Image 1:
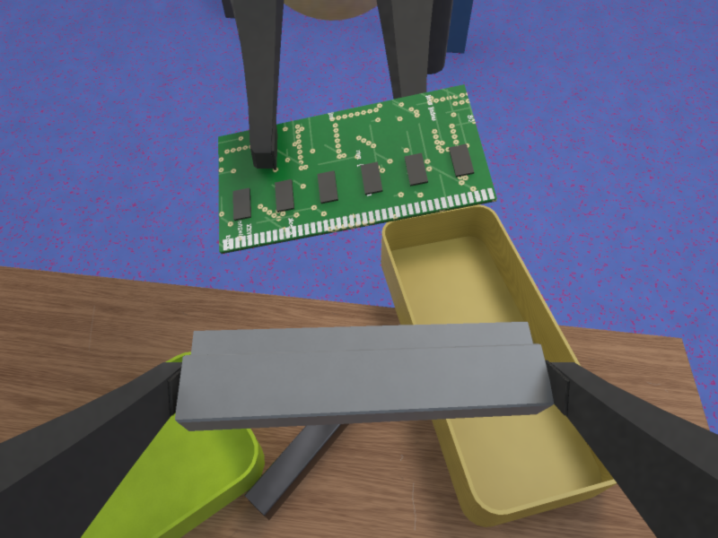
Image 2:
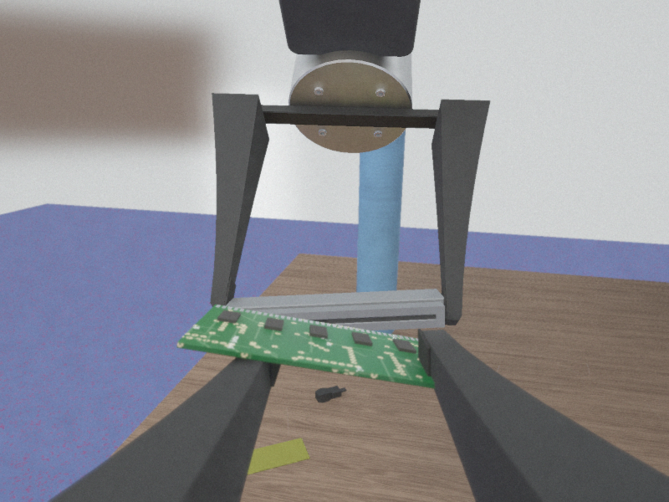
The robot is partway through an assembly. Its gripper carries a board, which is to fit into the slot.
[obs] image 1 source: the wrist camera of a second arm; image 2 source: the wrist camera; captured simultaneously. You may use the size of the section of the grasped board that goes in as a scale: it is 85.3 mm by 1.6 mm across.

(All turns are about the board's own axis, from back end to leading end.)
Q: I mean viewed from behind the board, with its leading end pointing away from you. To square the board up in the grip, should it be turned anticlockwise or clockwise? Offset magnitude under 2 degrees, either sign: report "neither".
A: Anticlockwise
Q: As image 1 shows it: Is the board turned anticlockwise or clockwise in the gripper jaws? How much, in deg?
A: 13 degrees anticlockwise
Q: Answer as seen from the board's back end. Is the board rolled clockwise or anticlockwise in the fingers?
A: Clockwise
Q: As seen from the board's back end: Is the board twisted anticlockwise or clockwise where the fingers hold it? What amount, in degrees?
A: 13 degrees clockwise
